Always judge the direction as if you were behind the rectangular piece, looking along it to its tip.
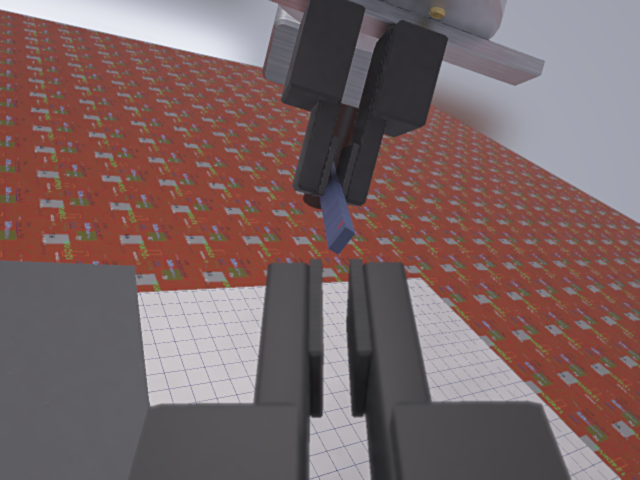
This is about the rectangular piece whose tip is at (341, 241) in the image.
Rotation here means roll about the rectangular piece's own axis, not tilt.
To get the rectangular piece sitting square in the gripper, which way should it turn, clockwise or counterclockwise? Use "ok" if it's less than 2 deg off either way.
clockwise
